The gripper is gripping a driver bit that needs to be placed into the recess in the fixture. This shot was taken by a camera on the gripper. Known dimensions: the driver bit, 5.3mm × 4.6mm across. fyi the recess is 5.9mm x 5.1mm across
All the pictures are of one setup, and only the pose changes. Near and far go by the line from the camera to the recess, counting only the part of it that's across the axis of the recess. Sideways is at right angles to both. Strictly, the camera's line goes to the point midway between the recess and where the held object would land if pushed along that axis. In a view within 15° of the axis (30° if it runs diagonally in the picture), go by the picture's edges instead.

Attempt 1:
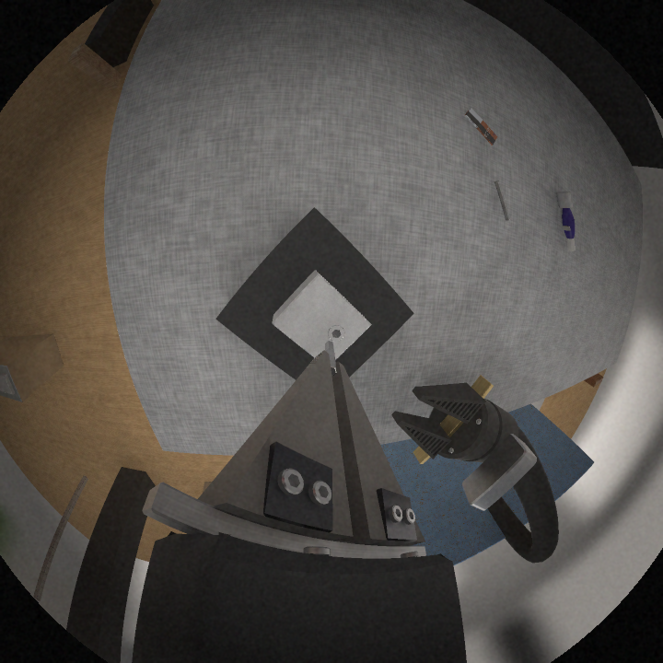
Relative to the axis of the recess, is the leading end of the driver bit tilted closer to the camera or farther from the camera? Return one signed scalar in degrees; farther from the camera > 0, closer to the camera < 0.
11
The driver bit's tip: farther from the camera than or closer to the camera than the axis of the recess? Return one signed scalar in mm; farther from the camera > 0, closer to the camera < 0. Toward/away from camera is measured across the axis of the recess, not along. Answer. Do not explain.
2.8
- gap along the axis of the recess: 3.5 mm

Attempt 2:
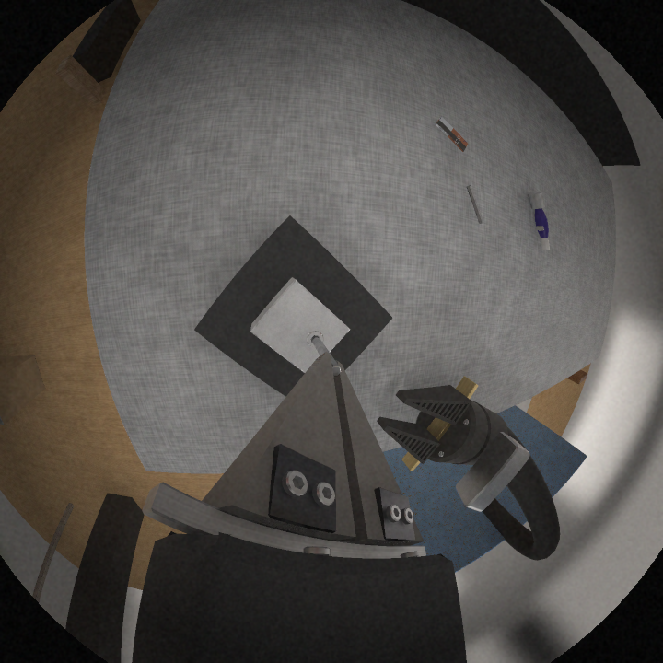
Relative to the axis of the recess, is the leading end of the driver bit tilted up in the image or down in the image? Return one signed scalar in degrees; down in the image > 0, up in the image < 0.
0
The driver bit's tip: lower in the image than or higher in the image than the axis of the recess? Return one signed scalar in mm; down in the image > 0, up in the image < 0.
0.0
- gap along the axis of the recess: 2.7 mm

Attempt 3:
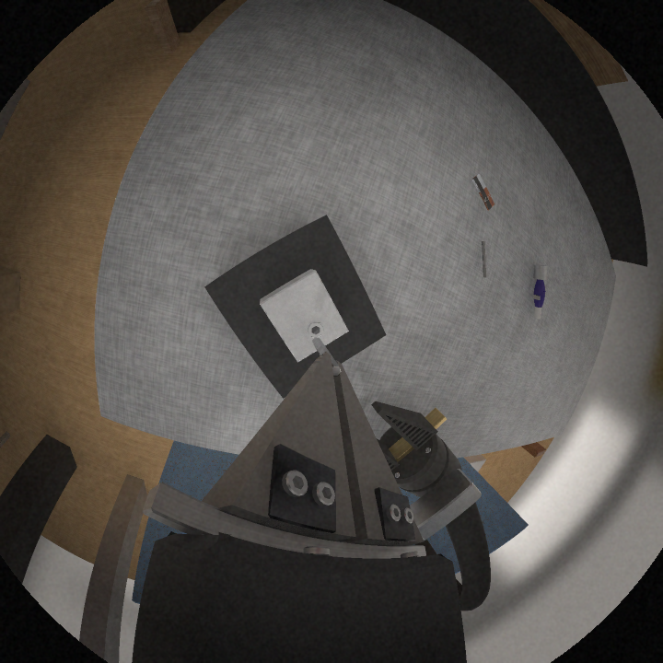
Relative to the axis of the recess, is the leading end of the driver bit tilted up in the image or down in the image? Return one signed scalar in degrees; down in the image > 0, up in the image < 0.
0
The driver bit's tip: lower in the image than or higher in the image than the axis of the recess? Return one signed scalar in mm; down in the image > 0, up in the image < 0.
2.7
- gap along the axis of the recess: 12.6 mm

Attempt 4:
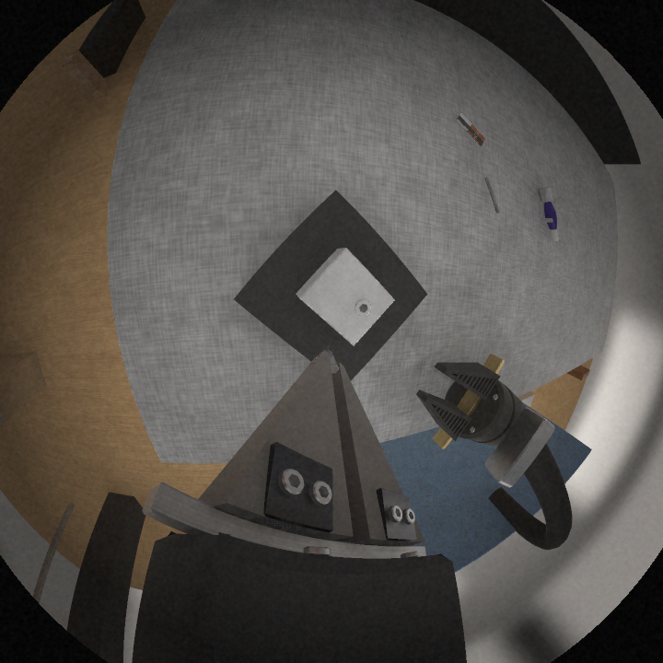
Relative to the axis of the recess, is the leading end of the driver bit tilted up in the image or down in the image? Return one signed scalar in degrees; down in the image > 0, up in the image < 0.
9
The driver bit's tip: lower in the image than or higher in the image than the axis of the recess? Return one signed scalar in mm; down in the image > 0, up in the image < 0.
23.2
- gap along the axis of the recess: 1.7 mm

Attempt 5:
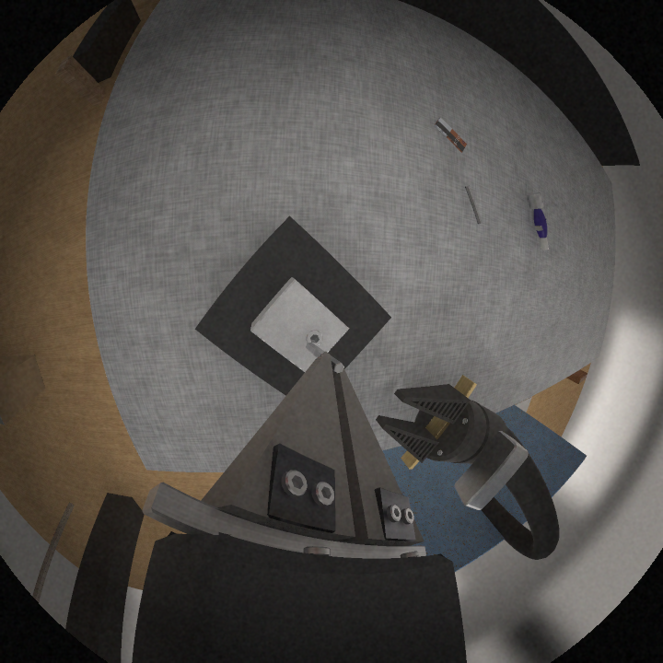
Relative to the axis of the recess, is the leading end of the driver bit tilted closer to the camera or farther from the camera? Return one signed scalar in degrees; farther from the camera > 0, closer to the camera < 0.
1
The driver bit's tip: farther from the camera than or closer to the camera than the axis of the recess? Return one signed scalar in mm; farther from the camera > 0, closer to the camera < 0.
0.5
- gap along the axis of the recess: 5.1 mm
